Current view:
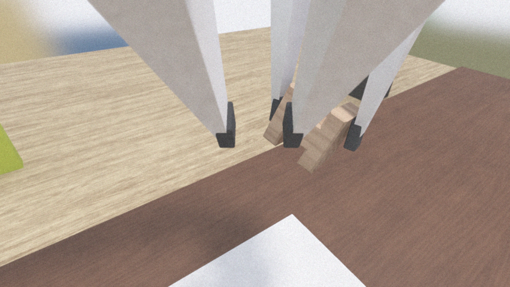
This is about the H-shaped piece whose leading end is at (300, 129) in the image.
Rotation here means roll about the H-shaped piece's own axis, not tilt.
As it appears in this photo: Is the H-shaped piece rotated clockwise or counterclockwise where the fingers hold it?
clockwise

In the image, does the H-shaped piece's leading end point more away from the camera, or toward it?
toward

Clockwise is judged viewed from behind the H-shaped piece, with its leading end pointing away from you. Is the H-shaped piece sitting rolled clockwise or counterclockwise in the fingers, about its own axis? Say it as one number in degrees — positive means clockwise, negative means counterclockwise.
-17

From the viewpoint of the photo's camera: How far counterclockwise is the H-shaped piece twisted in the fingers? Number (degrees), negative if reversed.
-17

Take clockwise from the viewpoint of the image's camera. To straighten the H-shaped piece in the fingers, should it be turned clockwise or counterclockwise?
counterclockwise
